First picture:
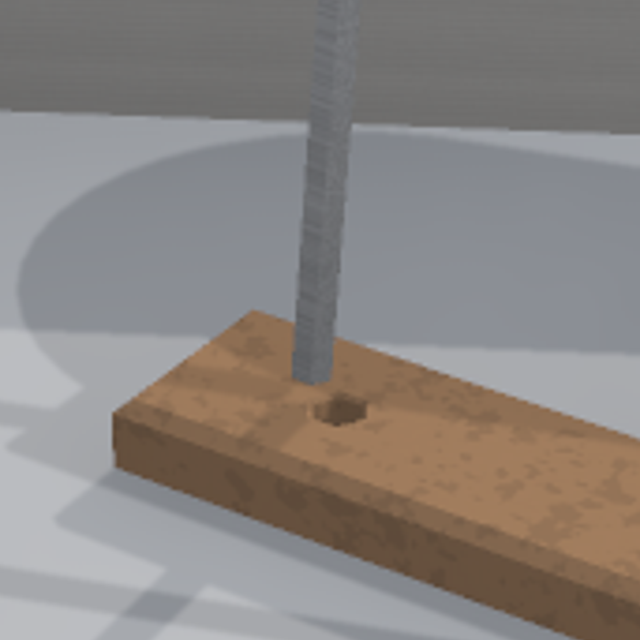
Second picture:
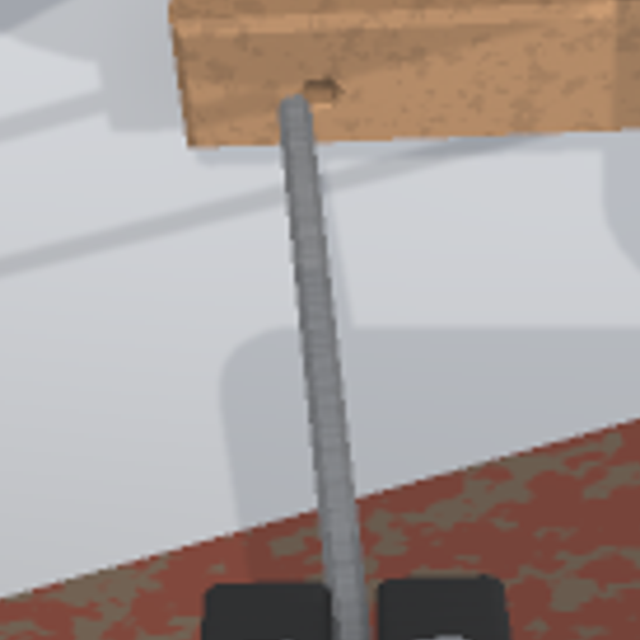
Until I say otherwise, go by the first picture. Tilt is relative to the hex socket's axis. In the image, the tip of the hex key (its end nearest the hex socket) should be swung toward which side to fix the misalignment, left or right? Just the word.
right

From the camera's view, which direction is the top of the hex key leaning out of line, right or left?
Right

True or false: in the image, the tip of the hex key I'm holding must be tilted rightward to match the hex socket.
True

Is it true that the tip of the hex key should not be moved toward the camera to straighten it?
No

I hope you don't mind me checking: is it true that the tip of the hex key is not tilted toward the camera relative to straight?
Yes

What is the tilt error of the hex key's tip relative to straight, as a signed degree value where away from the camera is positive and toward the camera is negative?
+2°

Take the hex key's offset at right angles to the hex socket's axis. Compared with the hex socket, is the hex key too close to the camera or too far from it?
Too far

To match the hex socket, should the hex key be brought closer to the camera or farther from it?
Closer

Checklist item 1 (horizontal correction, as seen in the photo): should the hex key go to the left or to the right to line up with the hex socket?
Right
